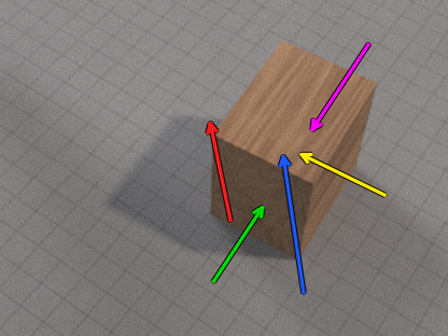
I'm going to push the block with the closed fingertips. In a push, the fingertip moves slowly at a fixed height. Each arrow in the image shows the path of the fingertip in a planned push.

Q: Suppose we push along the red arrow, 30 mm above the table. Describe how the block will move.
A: It slides, and turns clockwise by about 40° (seen from above).
